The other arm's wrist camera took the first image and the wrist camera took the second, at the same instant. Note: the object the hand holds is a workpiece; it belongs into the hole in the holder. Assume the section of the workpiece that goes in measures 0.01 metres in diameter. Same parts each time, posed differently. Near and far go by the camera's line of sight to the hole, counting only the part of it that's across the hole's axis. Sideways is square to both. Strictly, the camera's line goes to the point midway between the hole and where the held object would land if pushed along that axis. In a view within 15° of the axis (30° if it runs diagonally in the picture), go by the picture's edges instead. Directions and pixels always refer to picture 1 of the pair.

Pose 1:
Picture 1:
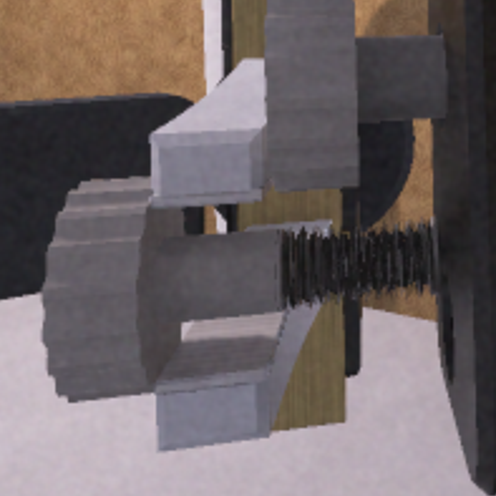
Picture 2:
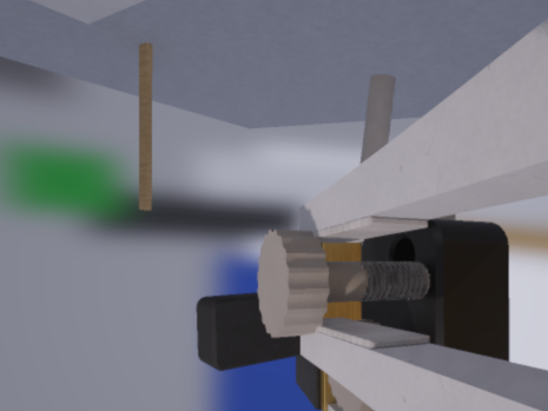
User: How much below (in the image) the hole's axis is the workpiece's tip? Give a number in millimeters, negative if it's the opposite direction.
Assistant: -8.4
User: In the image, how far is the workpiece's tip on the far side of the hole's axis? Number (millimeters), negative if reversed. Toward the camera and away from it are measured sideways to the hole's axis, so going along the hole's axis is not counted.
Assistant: 5.5
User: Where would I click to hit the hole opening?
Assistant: (447, 328)
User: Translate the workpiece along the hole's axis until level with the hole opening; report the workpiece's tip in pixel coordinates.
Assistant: (439, 255)

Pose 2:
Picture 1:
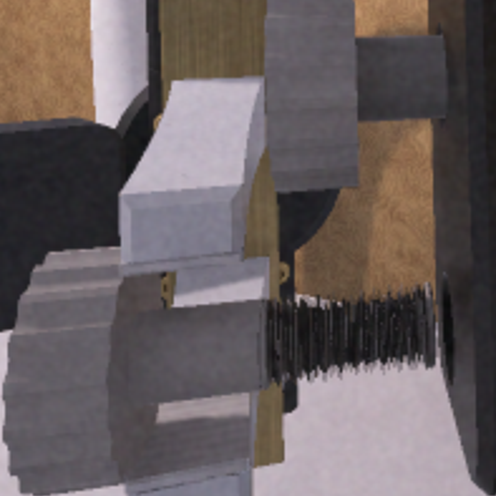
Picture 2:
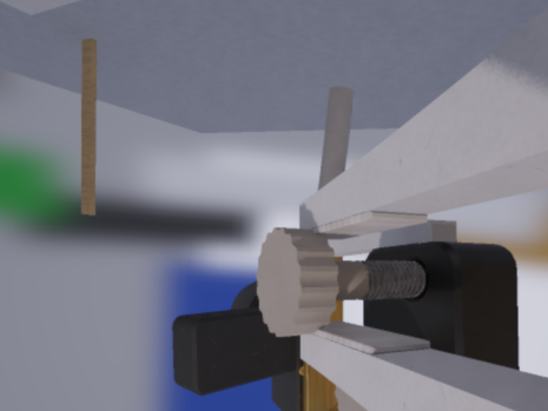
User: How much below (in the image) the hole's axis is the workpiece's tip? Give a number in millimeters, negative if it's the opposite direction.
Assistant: -0.6
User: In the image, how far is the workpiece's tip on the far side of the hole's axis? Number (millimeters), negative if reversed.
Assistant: 1.8
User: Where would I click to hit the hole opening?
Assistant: (447, 328)
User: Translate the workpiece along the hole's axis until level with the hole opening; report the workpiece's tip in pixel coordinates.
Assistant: (445, 322)

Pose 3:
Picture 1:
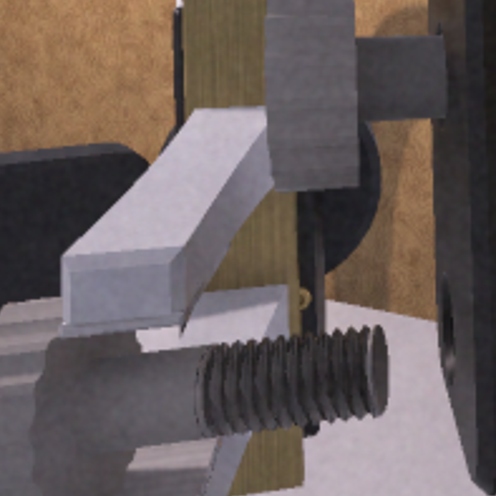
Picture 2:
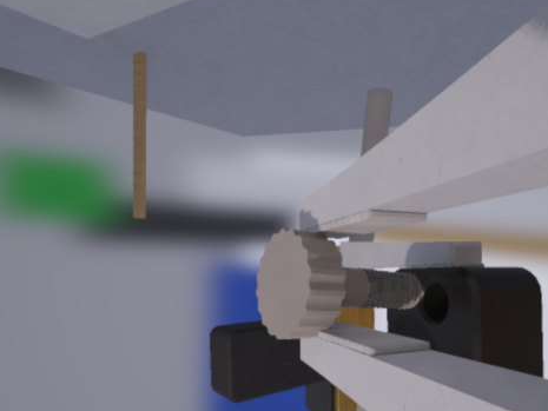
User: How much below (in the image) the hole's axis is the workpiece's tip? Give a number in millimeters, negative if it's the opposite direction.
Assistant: 3.5
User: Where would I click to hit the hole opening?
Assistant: (447, 328)
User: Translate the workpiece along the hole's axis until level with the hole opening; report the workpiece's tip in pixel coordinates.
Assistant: (449, 360)

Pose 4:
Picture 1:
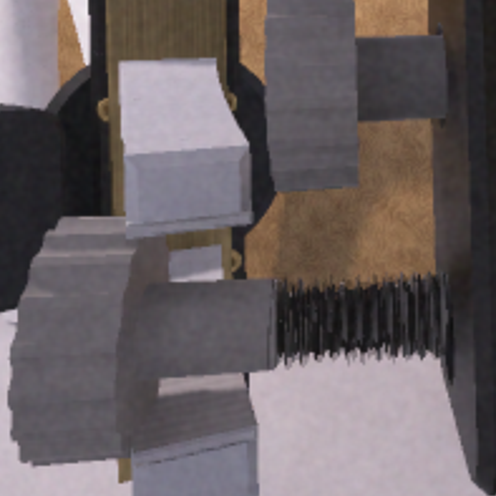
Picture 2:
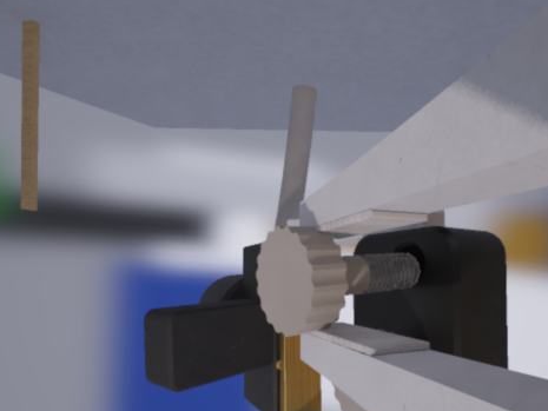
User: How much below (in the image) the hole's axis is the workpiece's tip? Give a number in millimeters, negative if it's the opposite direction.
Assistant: -1.6
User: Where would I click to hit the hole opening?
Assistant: (447, 328)
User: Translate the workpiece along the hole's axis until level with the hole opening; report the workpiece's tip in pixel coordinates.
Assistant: (447, 313)

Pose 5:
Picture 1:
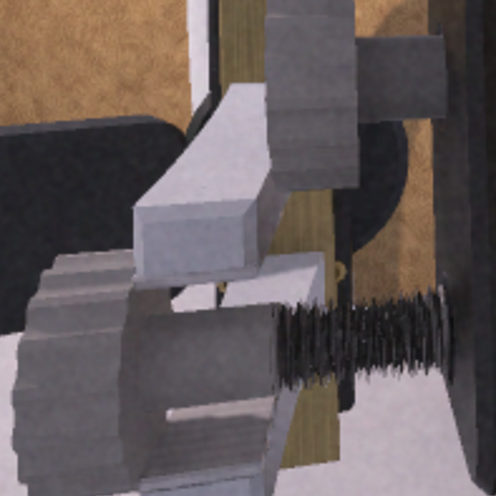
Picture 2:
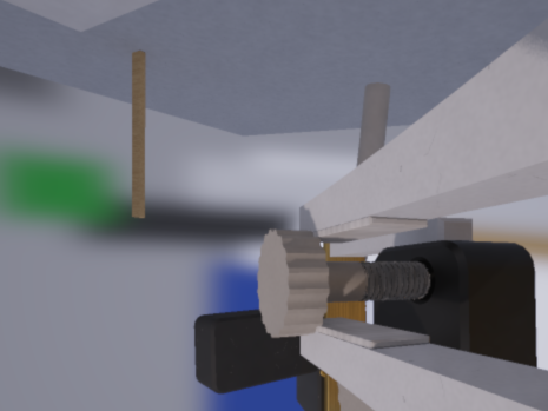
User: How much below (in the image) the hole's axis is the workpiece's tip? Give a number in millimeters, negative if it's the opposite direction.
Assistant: 0.0
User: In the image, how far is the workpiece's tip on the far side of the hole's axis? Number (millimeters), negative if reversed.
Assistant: 0.0
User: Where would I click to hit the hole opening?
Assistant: (447, 328)
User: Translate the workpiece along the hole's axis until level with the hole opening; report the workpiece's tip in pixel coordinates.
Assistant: (447, 328)

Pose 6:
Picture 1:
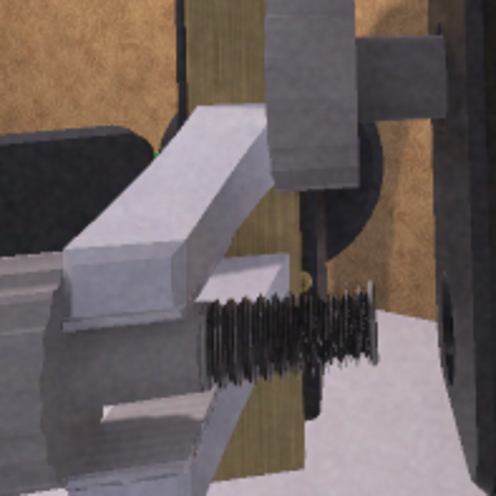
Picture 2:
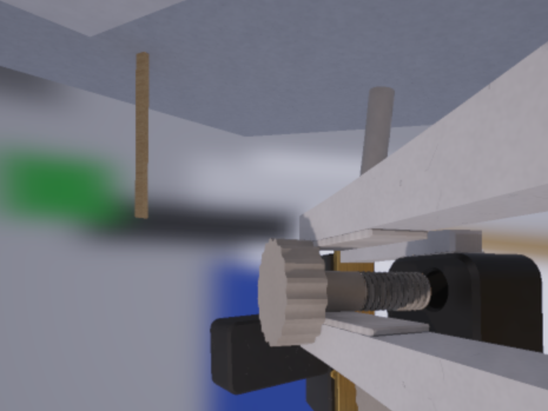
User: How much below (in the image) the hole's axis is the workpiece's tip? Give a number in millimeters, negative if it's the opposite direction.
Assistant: -1.5
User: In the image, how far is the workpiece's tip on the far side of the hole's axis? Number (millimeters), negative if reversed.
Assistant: 4.2
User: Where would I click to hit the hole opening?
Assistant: (447, 328)
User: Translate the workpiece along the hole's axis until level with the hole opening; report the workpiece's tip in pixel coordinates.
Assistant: (443, 315)
